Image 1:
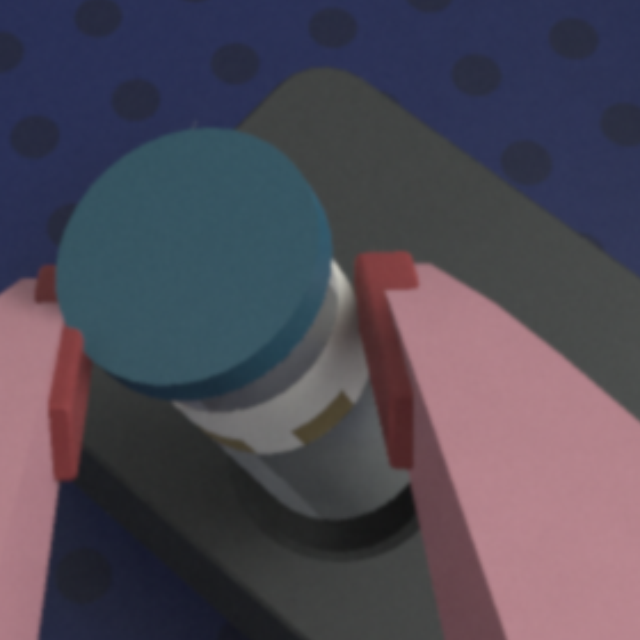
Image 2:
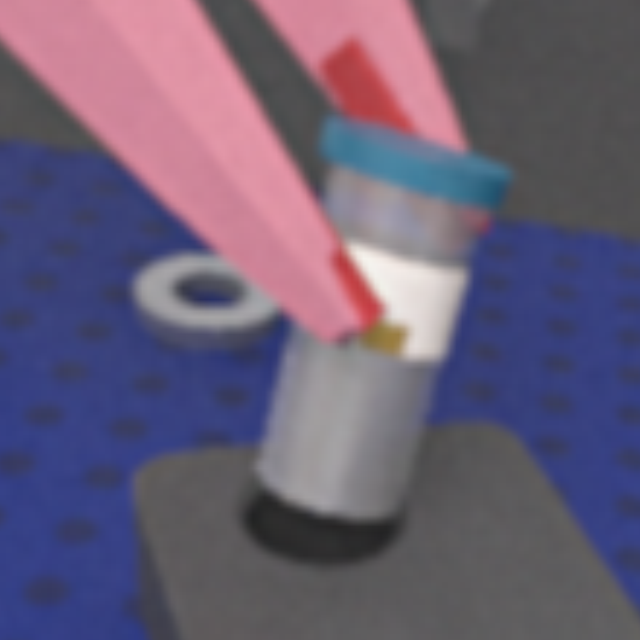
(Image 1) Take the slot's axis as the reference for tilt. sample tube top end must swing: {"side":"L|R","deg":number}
{"side":"R","deg":19}
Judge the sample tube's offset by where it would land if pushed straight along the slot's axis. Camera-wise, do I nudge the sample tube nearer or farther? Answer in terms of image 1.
nearer
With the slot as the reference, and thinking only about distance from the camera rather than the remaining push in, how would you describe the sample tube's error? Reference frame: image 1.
Further from the camera than the target
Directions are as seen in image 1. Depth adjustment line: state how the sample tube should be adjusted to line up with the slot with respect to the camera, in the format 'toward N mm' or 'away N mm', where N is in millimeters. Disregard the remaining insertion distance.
toward 1 mm
